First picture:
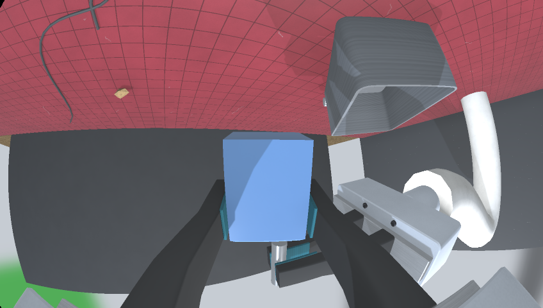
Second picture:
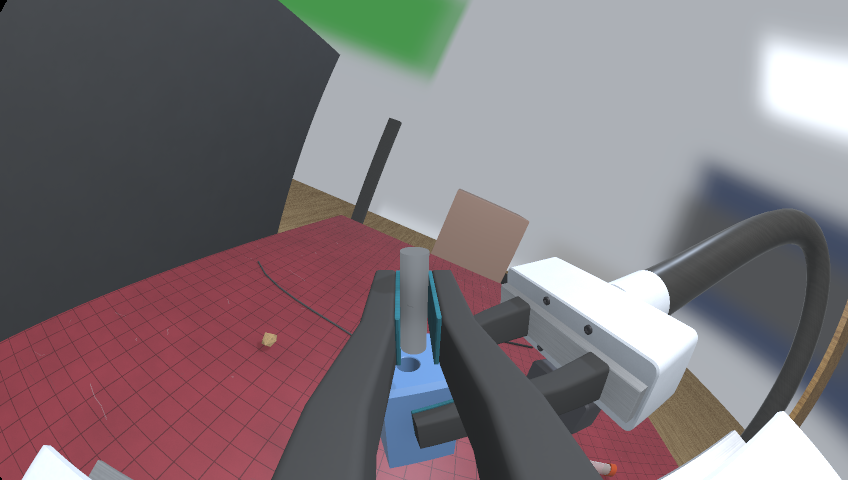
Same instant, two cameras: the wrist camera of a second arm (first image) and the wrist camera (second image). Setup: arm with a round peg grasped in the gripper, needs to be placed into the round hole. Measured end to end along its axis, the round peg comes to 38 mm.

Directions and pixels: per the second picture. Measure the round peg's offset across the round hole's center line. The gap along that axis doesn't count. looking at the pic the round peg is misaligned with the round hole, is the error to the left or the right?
to the right
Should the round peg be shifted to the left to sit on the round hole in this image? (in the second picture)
Yes
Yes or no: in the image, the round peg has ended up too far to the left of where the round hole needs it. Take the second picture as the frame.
No
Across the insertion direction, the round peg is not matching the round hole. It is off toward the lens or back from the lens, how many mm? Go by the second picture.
Toward the lens, 4 mm.
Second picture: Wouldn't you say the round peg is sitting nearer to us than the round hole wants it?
Yes
